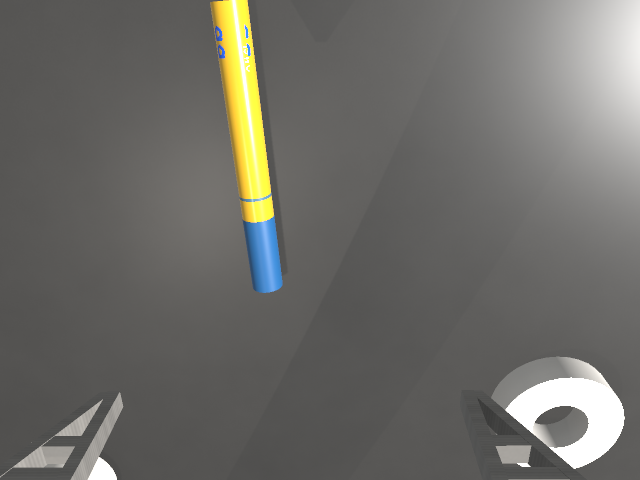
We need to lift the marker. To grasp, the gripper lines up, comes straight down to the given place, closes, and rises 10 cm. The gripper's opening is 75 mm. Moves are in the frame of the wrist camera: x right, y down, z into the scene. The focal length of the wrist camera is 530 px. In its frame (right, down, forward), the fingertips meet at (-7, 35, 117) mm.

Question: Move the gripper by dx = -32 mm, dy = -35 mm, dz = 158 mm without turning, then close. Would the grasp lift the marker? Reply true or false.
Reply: true

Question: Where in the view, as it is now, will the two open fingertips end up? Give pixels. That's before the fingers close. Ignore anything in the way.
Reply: (174, 239) and (318, 238)

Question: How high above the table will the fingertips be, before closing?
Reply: 7 mm

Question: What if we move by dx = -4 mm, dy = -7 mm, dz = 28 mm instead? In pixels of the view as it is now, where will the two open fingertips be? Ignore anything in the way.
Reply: (145, 342) and (419, 340)

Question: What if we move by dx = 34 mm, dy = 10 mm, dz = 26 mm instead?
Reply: (282, 405) and (561, 404)

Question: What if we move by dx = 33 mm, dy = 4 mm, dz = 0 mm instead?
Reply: (268, 415) and (609, 414)
